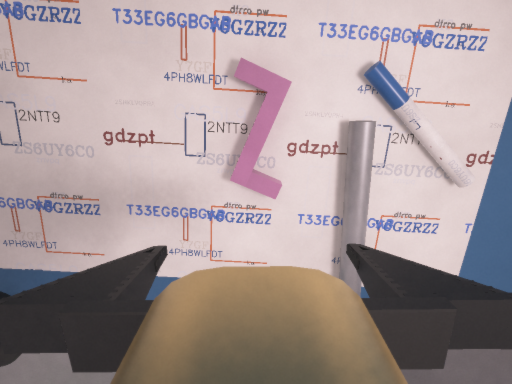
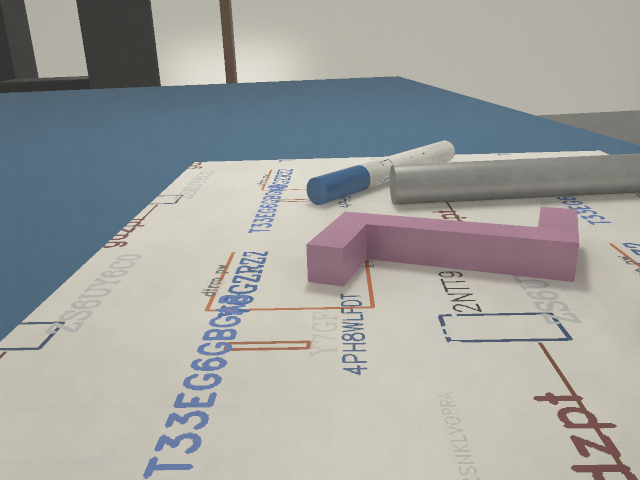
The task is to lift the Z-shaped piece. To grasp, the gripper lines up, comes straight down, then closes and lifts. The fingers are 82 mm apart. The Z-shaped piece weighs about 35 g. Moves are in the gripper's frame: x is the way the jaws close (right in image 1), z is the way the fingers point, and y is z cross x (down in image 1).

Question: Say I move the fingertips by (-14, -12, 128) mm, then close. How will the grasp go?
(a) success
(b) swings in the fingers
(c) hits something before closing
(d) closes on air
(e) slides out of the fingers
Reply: d

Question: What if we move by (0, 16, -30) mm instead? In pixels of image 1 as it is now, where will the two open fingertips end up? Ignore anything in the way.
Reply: (148, 327) and (367, 325)

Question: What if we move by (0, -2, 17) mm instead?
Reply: (176, 230) and (336, 228)

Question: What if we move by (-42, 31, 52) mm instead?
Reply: (132, 255) and (255, 254)

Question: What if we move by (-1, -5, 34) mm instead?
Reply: (182, 213) and (327, 211)
